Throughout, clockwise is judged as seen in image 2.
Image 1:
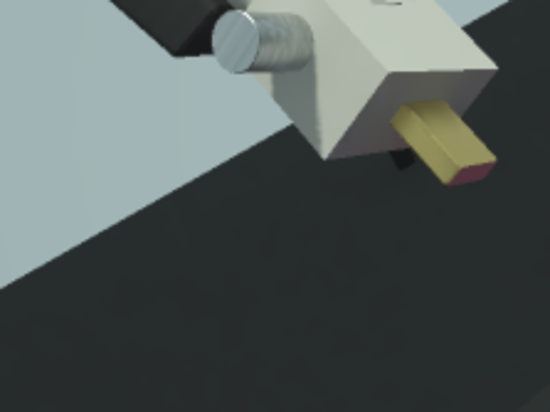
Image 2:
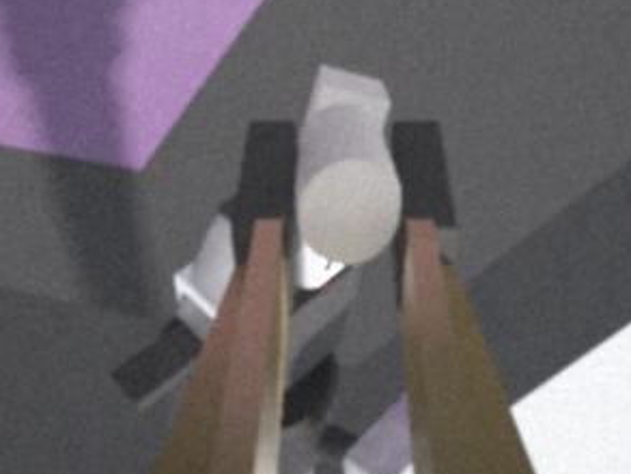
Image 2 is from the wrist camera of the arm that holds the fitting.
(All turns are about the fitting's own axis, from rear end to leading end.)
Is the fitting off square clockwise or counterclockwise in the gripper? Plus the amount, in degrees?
15° clockwise
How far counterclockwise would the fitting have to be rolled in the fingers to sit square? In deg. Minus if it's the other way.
15
